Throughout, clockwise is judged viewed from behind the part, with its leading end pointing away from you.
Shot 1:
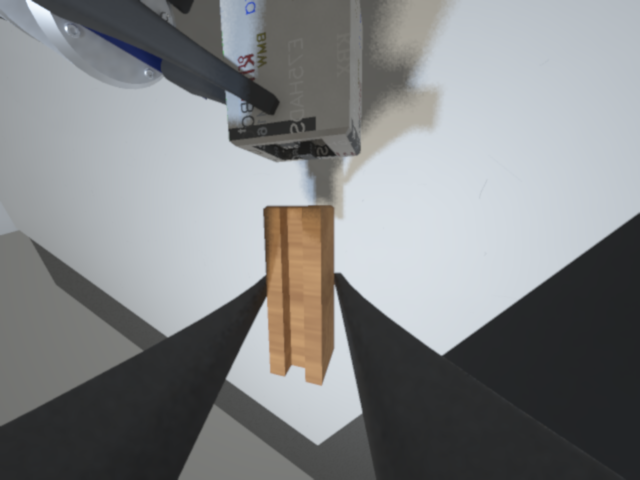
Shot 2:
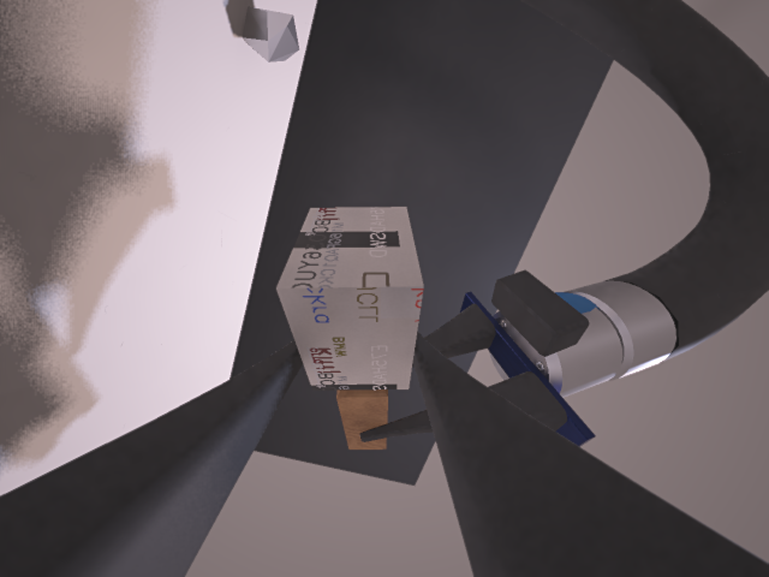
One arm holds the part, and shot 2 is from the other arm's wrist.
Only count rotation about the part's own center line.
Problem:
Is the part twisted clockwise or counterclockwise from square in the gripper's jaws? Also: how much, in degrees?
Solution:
17 degrees counterclockwise
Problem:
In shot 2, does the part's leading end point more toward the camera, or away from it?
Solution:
Toward
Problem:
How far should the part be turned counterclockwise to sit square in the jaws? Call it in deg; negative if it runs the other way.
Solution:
-17
